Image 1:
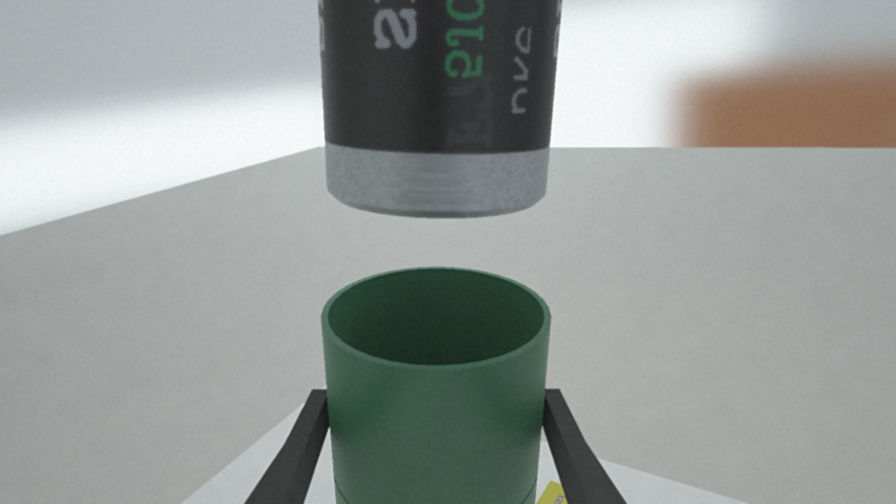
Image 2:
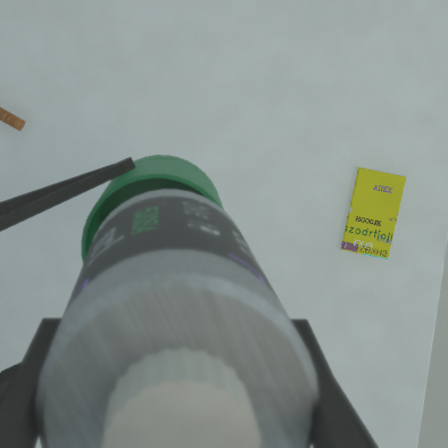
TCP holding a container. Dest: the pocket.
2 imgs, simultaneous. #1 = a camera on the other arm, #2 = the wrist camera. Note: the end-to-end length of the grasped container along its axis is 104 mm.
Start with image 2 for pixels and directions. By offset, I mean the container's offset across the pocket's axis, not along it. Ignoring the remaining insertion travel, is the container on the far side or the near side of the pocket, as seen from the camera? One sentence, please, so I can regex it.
It is on the near side.
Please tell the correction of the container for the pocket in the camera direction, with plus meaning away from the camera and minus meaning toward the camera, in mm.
+3 mm
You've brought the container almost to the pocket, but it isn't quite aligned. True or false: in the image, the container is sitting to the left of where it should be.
False
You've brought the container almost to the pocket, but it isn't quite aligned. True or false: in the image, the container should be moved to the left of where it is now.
True
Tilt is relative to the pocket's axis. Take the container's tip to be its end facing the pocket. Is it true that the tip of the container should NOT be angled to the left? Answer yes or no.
yes
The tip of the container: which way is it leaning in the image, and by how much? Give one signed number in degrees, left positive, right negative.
2°
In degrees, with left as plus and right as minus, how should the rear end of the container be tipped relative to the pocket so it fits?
+2°
